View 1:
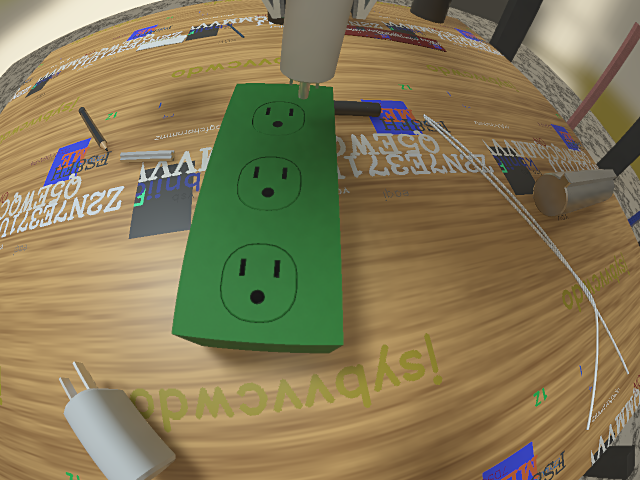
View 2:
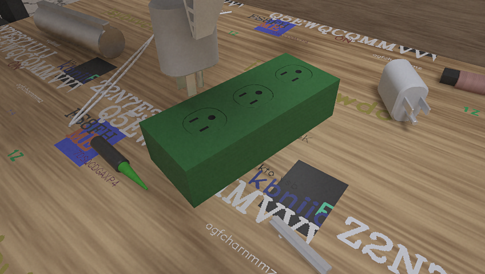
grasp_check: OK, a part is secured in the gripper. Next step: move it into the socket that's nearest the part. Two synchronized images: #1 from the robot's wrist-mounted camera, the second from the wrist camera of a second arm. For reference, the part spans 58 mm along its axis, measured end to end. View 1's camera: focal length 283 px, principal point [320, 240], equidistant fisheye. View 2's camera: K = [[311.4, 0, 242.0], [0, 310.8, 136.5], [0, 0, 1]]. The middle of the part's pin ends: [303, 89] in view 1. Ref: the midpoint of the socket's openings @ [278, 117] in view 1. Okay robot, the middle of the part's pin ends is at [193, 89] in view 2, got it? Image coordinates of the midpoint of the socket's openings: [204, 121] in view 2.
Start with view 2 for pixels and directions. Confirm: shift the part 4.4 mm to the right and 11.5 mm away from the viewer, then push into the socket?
Not yet. That move goes the wrong way. Swing the part's tail end 5° toward the viewer, pivoting on its lower end. Move the part 4.4 mm to the right and 11.5 mm toward the viewer. Then guide it straight in.
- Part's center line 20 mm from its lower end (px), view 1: [308, 55]
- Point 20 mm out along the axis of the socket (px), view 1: [278, 86]
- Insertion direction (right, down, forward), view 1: [-0.10, 0.46, 0.89]
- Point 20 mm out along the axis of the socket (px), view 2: [201, 97]
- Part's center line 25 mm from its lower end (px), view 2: [189, 54]
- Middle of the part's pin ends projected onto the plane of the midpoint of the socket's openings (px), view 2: [197, 112]
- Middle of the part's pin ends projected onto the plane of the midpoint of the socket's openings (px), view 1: [301, 120]
